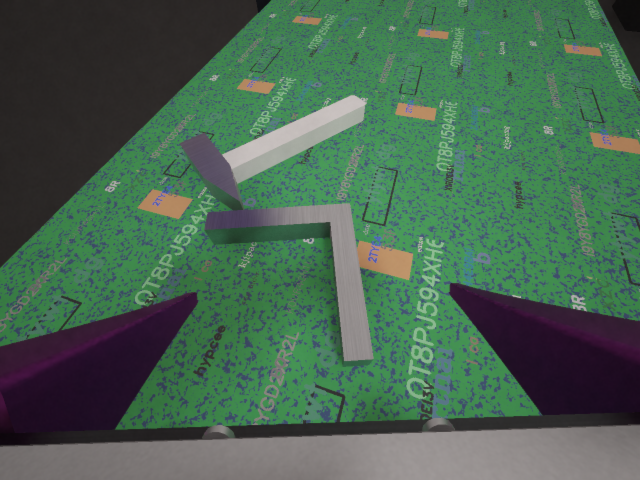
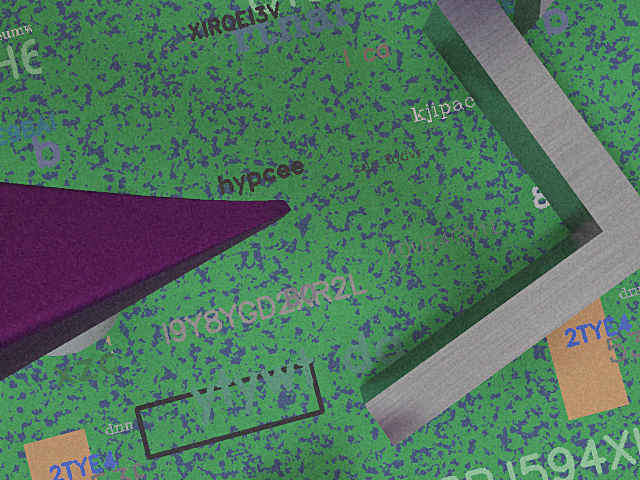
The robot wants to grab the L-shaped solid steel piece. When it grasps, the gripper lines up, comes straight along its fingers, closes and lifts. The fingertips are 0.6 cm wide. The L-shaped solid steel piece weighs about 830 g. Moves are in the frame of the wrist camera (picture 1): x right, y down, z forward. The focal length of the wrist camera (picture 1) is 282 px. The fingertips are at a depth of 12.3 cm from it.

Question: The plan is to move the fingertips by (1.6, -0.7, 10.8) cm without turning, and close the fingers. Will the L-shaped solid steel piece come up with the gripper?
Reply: Yes
